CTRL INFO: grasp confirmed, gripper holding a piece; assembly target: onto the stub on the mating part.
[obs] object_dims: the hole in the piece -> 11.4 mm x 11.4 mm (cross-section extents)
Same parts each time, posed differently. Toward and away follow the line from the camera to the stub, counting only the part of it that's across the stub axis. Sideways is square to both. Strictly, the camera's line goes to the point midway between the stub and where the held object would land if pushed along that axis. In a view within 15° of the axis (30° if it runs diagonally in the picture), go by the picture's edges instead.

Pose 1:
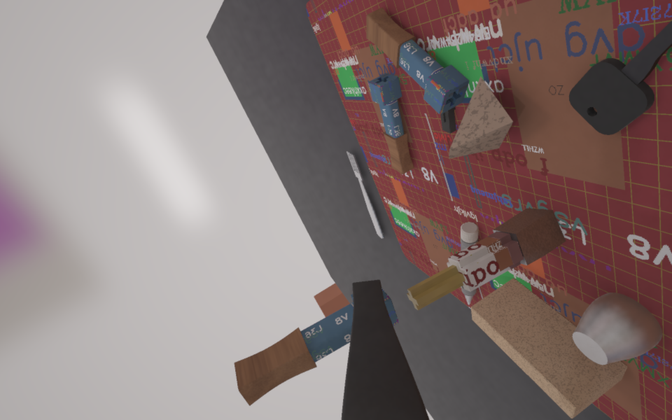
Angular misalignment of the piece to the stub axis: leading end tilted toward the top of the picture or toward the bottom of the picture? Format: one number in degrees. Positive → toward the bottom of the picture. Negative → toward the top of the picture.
-1
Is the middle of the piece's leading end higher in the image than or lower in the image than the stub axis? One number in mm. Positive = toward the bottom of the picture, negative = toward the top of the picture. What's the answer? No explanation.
-5
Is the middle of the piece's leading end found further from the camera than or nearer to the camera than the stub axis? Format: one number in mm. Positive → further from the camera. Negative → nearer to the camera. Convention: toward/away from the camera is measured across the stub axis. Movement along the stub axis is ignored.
0
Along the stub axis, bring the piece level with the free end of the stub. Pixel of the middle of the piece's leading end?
(407, 290)

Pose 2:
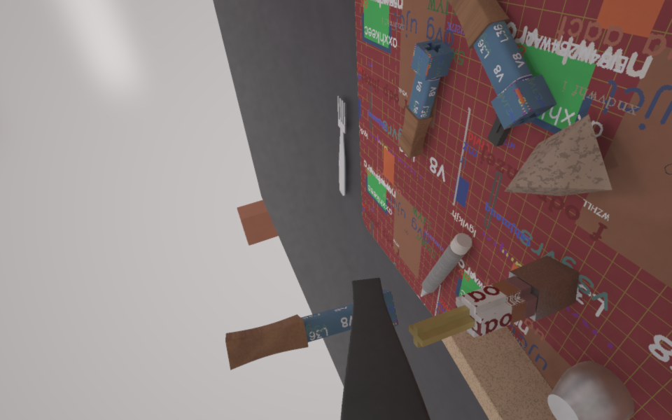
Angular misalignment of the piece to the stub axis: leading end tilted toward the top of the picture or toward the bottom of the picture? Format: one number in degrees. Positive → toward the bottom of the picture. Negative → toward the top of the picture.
3
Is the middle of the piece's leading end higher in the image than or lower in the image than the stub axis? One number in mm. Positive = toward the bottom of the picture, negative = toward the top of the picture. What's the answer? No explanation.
-17
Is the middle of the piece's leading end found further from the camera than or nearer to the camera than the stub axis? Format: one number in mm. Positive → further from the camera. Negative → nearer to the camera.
18
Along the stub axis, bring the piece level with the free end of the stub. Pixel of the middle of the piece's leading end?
(389, 305)

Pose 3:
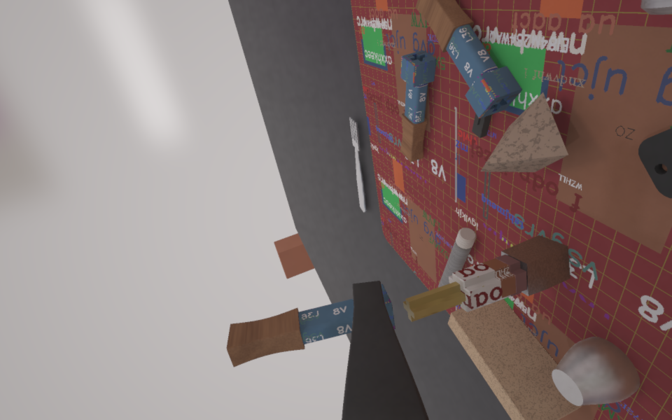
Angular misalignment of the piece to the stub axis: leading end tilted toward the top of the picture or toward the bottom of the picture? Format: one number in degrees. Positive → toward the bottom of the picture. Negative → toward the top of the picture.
5
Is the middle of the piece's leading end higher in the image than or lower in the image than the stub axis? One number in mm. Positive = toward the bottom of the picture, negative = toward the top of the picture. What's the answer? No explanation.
-5
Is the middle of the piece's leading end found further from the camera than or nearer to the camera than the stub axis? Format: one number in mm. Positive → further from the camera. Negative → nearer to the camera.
7
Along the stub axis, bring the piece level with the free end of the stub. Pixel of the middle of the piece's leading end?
(400, 302)

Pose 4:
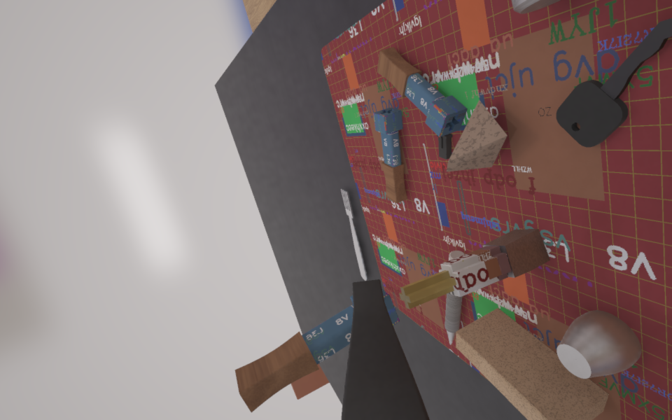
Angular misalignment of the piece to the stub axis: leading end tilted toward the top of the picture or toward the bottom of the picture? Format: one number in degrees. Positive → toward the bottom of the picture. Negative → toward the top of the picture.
-9
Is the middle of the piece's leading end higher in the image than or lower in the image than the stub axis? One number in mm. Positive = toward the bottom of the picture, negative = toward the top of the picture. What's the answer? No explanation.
-2
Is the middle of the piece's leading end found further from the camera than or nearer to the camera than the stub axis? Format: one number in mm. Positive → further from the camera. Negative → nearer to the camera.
-1
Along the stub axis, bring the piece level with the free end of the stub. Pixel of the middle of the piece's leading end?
(403, 294)

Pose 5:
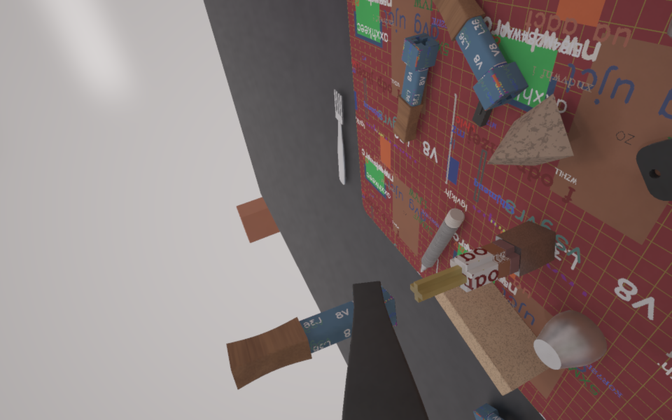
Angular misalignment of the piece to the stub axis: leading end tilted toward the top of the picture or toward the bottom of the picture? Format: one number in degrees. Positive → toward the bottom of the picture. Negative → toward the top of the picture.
0
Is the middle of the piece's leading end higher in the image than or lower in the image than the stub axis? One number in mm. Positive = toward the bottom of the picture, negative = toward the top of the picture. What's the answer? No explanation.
0
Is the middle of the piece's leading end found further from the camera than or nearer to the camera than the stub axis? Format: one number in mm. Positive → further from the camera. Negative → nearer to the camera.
0
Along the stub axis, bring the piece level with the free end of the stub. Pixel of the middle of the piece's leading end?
(416, 292)

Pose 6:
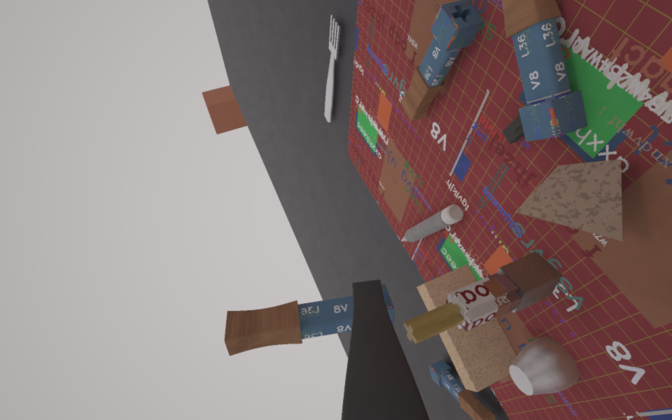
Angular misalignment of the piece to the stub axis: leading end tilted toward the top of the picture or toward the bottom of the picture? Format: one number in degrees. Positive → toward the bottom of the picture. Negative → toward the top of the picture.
12
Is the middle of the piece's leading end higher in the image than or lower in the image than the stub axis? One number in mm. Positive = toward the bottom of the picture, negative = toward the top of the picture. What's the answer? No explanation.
-15
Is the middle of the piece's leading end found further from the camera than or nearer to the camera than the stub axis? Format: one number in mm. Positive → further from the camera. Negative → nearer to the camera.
0
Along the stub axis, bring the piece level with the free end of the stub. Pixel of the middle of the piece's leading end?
(396, 303)

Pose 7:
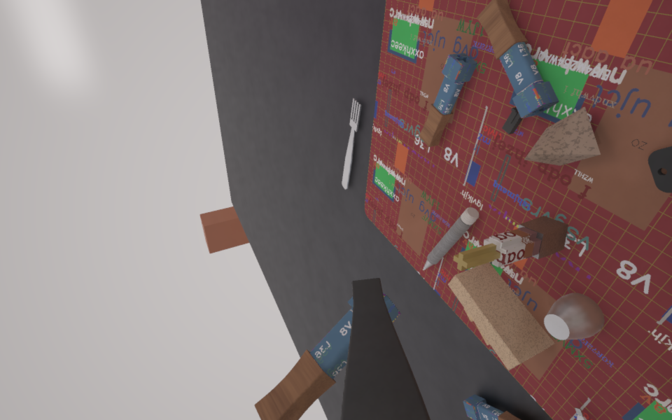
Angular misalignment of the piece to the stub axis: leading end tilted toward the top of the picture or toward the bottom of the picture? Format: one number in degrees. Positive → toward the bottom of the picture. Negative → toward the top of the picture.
-29
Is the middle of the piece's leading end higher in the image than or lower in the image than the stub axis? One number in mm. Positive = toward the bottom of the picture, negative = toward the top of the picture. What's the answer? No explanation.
6
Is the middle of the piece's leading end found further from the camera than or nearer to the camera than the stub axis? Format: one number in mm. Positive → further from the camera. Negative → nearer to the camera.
-11
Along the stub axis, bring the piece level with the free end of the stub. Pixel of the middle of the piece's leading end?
(475, 268)

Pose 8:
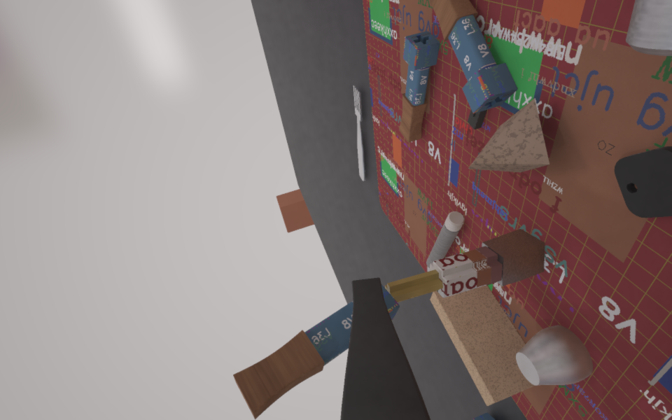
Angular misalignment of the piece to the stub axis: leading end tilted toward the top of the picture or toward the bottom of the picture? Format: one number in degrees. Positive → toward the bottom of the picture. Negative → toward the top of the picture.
-16
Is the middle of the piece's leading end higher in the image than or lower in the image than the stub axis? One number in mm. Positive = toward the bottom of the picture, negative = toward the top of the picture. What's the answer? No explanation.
2
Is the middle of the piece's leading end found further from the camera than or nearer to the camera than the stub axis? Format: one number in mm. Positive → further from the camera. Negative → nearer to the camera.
-3
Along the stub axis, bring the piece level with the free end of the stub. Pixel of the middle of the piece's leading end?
(391, 298)
